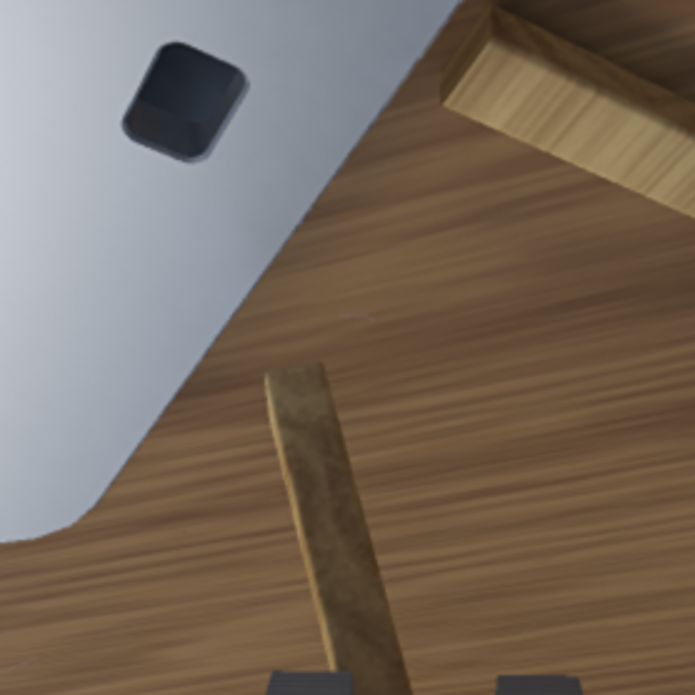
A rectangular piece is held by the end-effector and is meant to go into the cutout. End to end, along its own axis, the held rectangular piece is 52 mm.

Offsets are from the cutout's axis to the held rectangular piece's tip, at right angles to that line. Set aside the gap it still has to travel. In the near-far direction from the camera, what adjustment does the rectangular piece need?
Move it nearer the camera.
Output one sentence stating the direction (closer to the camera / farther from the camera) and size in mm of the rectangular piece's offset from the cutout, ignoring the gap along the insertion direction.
The rectangular piece is 21.8 mm farther from the camera.
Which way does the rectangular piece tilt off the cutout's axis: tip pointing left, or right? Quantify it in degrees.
left, 16°
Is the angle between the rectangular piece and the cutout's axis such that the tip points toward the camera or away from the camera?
toward
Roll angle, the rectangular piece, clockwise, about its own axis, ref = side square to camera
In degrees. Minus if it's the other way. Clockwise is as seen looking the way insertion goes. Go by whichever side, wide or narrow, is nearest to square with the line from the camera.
5
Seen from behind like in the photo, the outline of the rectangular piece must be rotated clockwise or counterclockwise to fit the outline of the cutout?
clockwise
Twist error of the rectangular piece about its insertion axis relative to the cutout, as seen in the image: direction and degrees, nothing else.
counterclockwise 29°
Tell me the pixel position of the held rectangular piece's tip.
(296, 393)
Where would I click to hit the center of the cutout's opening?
(184, 105)
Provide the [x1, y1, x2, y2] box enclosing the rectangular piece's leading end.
[263, 359, 326, 424]
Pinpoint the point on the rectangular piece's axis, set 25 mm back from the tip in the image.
(369, 678)
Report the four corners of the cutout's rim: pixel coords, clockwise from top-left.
(167, 38), (251, 77), (198, 165), (120, 132)
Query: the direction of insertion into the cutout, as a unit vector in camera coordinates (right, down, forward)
[0.02, -0.85, 0.52]
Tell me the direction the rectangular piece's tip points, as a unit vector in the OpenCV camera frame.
[-0.25, -0.87, 0.43]
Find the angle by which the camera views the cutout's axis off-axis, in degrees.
42°
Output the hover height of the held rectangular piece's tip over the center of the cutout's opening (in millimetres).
7.0 mm
